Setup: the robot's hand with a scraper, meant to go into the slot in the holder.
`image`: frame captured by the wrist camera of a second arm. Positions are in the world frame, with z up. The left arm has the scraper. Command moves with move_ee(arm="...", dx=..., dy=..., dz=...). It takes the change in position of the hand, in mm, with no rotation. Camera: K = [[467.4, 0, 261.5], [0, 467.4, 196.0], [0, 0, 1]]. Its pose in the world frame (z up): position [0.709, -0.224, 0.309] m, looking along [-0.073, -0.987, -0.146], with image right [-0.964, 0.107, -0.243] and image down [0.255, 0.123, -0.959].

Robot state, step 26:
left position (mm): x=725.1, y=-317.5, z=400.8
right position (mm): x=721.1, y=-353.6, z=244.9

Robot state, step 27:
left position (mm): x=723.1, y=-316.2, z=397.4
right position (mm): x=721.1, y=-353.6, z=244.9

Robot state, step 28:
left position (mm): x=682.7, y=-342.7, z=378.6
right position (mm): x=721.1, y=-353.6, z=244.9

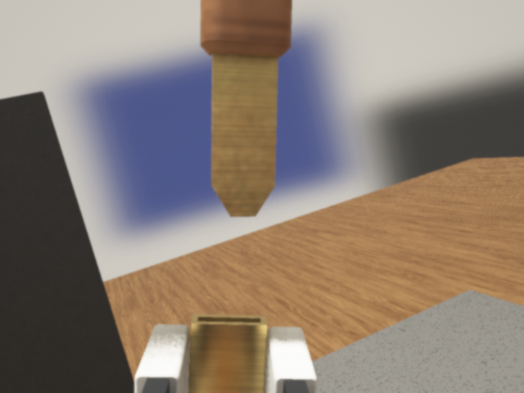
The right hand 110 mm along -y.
move_ee(arm="right", dx=0.0, dy=-110.0, dz=0.0)

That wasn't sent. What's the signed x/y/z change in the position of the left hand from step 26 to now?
x=-42.4, y=-25.2, z=-22.2

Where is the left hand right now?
x=682.7, y=-342.7, z=378.6

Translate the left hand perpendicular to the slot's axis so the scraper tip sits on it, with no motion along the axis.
move_ee(arm="left", dx=2.2, dy=-5.2, dz=0.6)
